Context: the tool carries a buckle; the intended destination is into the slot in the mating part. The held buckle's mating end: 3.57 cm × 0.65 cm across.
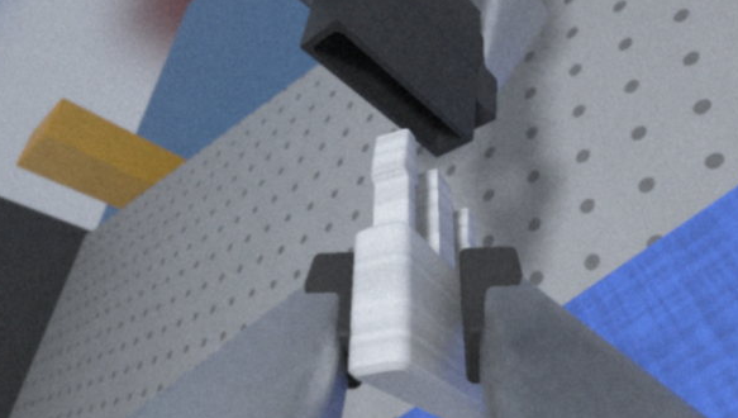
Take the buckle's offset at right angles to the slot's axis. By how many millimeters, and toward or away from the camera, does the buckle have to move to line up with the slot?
4 mm toward the camera.
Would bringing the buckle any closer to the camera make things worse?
No
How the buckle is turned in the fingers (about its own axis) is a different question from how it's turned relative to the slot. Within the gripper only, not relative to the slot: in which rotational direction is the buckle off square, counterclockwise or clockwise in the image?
Counterclockwise
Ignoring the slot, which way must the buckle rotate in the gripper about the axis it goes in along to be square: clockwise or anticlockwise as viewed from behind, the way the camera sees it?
clockwise
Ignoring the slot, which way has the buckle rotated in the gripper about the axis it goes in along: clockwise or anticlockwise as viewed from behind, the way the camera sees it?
anticlockwise
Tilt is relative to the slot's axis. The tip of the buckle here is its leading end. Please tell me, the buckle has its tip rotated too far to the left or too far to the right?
Too far to the left.
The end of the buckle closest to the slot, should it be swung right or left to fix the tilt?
It should be swung right.
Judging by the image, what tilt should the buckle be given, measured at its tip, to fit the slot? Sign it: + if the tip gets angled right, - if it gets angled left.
6°
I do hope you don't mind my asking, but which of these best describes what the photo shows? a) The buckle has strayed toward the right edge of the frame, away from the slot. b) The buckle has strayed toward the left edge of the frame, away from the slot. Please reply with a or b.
a
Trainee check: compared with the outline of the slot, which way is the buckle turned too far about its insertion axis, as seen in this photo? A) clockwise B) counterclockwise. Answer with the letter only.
A
